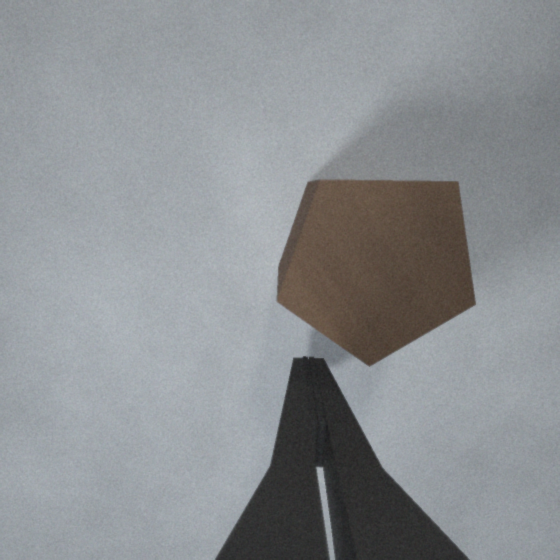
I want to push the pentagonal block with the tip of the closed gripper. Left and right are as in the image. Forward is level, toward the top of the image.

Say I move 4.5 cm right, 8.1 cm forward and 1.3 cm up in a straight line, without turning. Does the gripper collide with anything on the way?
Yes
